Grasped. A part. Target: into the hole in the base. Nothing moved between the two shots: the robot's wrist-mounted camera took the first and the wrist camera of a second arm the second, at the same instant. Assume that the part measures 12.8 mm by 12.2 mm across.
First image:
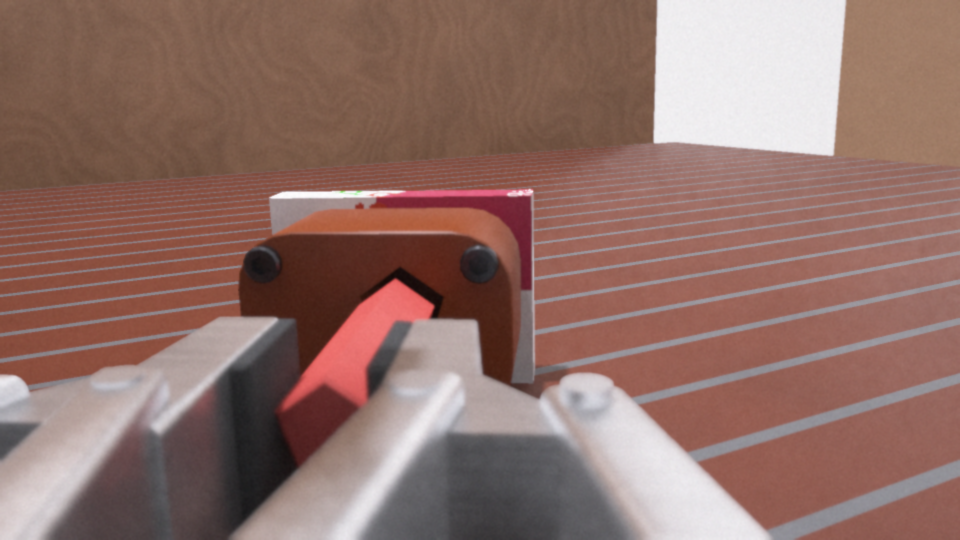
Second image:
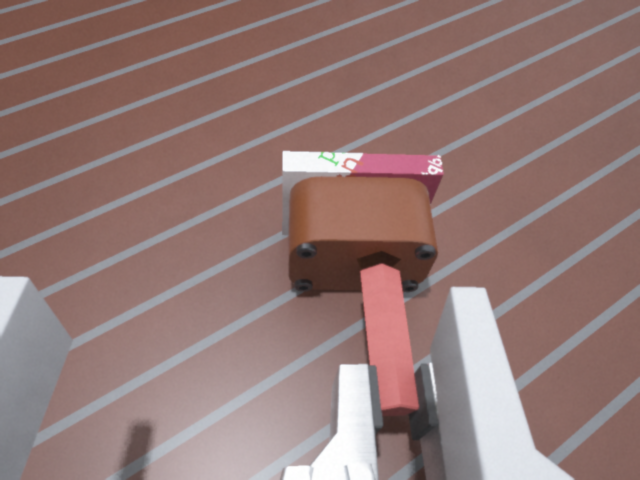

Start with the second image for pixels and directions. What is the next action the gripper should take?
It's lined up and straight, so slide it straight in.
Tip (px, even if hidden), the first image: (397, 316)
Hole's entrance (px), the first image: (402, 310)
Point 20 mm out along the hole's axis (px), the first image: (375, 347)
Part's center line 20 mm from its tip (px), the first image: (372, 356)
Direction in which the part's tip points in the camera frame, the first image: [0.08, -0.24, 0.97]
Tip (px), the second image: (378, 272)
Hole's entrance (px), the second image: (377, 262)
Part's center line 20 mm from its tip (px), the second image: (385, 329)
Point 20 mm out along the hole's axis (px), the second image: (383, 318)
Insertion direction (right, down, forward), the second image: [-0.03, -0.85, 0.52]
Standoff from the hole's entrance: 3.8 mm
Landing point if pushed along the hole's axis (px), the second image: (377, 262)
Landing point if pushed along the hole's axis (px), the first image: (402, 310)

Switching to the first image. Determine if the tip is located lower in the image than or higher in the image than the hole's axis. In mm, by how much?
0.0 mm
